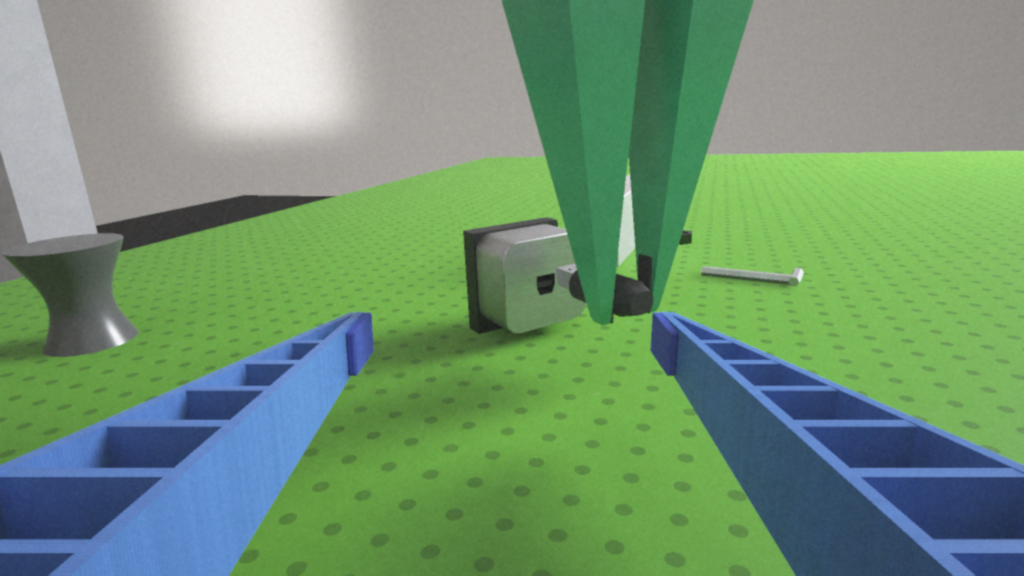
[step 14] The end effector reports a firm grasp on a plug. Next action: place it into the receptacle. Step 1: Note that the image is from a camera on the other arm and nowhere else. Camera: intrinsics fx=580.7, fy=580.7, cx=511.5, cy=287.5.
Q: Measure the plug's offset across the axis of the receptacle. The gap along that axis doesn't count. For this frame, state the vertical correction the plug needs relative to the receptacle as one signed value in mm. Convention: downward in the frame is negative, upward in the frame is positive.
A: -5.9 mm
